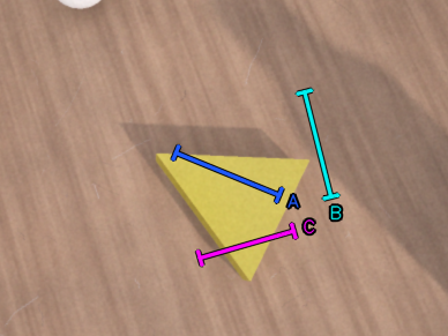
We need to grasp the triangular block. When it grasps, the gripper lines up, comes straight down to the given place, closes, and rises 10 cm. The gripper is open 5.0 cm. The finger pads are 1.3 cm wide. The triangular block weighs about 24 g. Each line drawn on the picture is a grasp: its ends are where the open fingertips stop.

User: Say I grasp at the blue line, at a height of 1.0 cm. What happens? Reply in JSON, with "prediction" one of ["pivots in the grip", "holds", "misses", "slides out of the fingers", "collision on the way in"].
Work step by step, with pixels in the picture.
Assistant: Open fingertips: (175, 152) and (279, 195)
Way in: a finger hits the triangular block at (278, 205).
Answer: {"prediction": "collision on the way in"}
